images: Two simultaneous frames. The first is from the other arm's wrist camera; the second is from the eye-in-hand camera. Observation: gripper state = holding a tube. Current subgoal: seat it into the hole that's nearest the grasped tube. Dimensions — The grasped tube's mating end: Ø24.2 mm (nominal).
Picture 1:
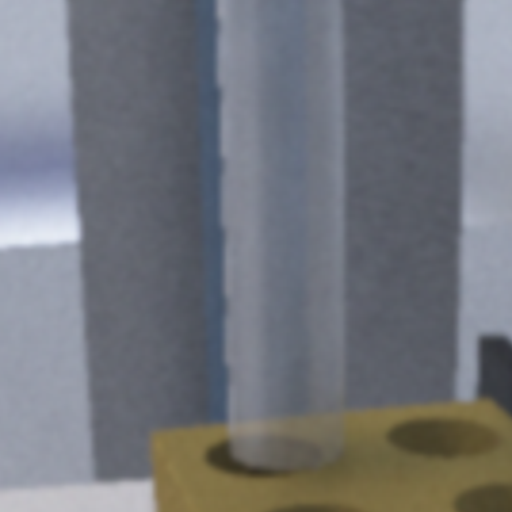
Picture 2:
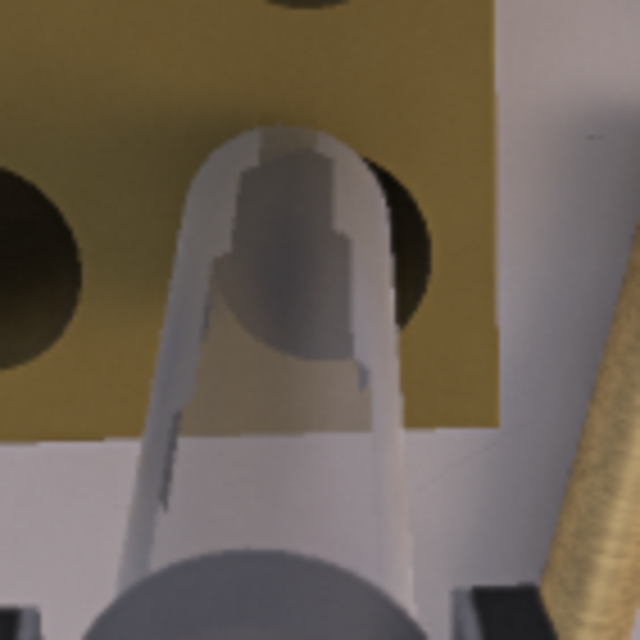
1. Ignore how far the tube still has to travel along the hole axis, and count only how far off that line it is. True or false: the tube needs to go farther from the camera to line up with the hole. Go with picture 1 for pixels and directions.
True
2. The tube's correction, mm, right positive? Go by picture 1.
-5 mm
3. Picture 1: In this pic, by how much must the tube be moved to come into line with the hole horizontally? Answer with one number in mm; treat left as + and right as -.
+5 mm
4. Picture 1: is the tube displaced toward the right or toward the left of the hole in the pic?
toward the right
